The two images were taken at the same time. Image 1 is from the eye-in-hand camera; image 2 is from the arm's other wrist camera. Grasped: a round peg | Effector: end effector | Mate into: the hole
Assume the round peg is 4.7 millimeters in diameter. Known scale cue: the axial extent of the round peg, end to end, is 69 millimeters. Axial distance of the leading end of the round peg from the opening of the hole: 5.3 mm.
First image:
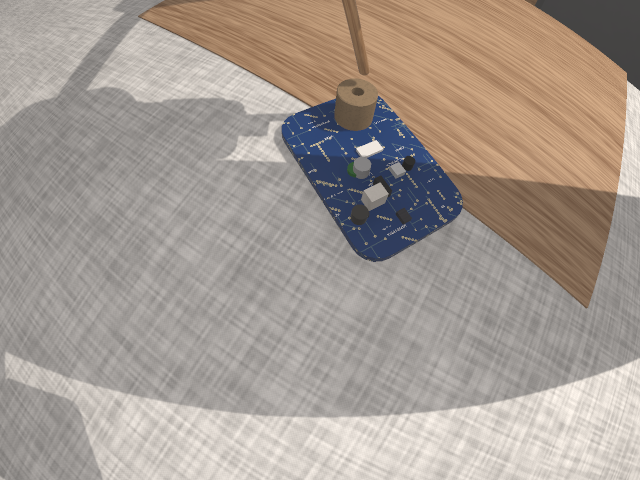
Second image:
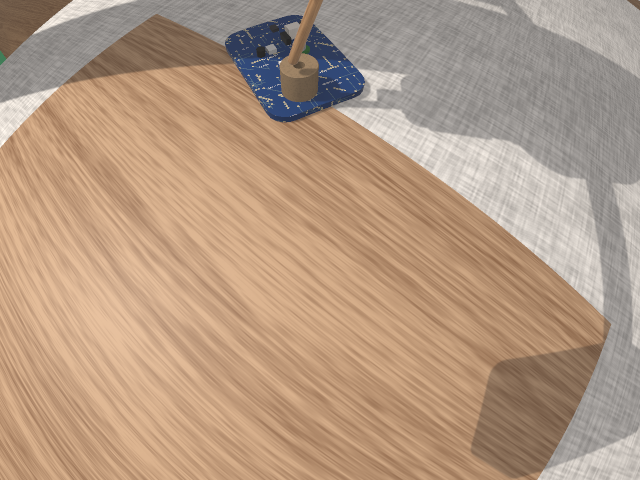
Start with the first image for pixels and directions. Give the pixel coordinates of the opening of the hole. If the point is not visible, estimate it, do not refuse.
(357, 91)
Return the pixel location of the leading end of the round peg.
(365, 74)
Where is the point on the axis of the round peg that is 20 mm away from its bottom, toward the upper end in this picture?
(357, 36)
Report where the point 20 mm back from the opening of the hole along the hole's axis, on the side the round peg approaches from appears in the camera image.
(363, 54)
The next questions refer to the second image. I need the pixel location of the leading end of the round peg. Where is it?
(291, 63)
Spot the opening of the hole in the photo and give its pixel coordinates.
(299, 64)
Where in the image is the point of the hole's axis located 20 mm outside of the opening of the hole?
(298, 29)
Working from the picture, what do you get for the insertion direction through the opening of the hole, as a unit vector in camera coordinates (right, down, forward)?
[-0.05, 0.36, 0.93]
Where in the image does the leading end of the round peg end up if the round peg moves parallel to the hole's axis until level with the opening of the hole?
(292, 72)
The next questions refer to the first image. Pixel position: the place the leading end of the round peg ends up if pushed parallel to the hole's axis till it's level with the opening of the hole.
(363, 83)
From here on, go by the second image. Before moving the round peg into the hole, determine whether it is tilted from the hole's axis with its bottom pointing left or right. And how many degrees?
16° left
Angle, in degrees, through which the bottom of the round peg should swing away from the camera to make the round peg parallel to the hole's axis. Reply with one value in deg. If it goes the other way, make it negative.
-2
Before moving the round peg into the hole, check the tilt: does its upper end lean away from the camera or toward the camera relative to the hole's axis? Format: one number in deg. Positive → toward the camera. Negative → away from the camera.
2
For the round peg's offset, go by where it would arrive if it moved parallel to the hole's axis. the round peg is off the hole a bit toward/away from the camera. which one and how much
toward, 5.2 mm
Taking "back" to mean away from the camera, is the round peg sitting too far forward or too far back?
too far forward
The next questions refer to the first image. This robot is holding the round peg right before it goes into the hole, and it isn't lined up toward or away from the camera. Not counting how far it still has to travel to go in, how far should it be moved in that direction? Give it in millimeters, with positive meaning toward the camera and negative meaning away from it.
+5.8 mm
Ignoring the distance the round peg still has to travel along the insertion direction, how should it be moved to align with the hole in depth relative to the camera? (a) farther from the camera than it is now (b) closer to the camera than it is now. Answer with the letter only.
b
